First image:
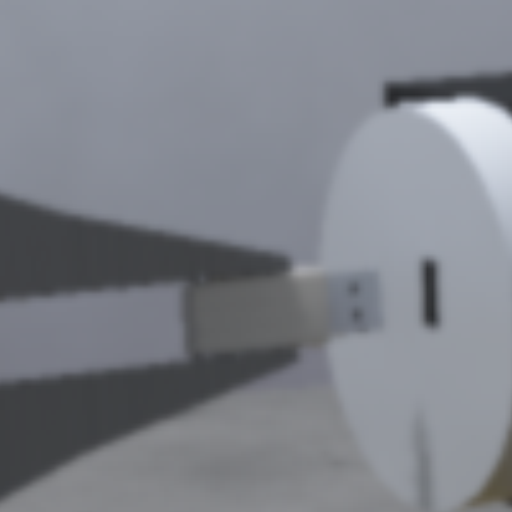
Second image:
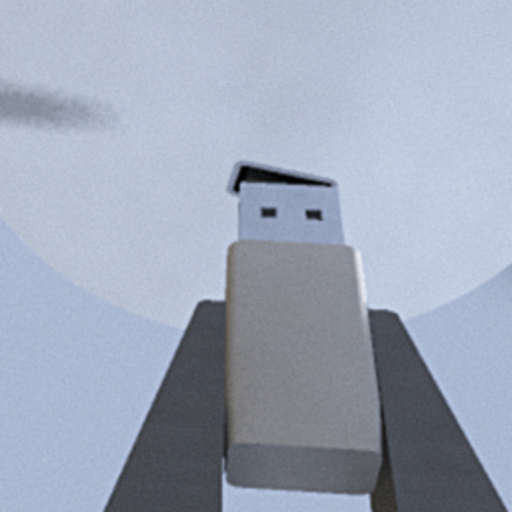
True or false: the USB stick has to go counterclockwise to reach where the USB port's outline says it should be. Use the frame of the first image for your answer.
False.

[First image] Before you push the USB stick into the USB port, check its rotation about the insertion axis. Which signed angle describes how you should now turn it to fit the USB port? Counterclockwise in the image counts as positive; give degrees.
-11°

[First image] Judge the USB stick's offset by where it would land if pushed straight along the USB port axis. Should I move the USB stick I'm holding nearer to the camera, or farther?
I should move it nearer.

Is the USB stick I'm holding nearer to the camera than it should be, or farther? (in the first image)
It's farther than it should be.

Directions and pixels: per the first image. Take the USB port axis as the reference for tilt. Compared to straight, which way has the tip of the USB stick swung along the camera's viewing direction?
Toward the camera

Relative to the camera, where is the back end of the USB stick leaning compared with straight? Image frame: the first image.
Away from the camera
